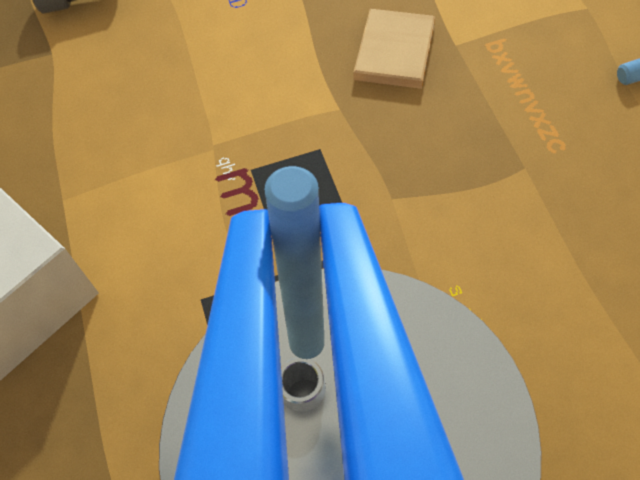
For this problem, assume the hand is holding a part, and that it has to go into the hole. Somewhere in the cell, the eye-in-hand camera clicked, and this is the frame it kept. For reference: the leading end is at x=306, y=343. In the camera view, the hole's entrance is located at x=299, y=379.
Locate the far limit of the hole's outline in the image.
x=296, y=362

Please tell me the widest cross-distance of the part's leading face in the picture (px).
27 px

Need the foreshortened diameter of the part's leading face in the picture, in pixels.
25 px

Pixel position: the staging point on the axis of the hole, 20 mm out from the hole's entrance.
x=292, y=349

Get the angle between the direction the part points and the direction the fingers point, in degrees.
90°

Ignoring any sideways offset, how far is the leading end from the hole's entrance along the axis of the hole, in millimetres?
33 mm

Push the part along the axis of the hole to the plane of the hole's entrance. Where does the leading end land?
x=317, y=394

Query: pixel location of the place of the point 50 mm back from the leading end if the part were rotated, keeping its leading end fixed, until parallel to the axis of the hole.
x=279, y=211

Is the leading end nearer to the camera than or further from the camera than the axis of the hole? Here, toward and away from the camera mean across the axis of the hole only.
Nearer

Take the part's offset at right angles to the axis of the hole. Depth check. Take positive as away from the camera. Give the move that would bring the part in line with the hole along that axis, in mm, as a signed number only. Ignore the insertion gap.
+5
